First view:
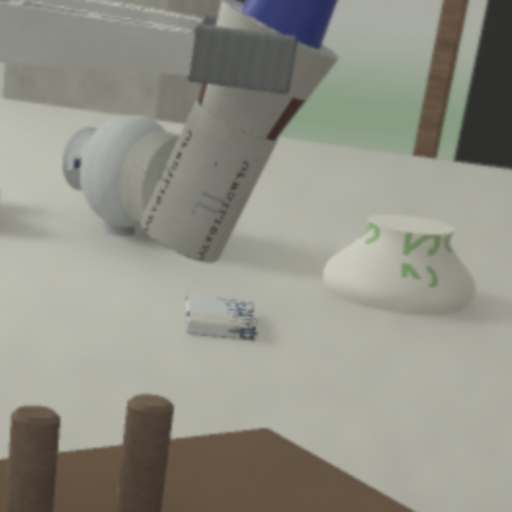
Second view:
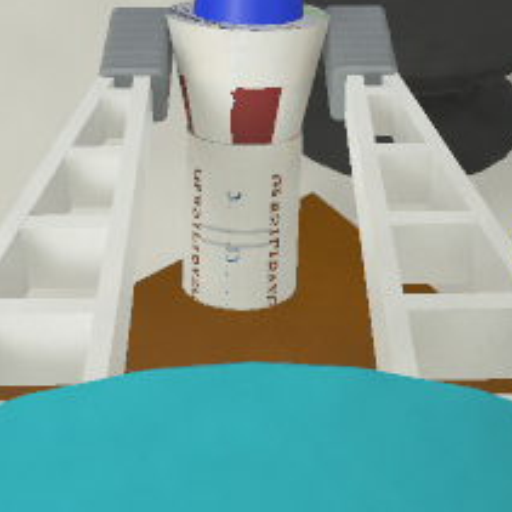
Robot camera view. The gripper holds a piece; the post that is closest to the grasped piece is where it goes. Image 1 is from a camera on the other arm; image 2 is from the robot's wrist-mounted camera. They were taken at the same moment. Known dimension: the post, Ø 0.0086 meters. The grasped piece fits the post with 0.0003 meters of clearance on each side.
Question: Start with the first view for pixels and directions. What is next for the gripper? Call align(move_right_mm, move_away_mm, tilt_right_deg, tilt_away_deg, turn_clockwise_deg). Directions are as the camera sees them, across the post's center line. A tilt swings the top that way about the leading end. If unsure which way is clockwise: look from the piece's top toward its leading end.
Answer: align(-1.5, -0.4, -19, 3, 0)
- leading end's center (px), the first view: (179, 241)
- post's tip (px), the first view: (151, 400)
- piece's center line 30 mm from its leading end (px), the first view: (262, 66)
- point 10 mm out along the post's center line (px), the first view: (157, 345)
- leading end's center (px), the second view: (239, 285)
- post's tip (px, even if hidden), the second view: (243, 439)
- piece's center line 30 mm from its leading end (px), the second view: (246, 60)
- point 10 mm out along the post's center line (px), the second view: (243, 390)
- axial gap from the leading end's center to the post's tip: 28 mm
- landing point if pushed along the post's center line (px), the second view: (240, 430)
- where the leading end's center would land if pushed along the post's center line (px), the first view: (159, 400)
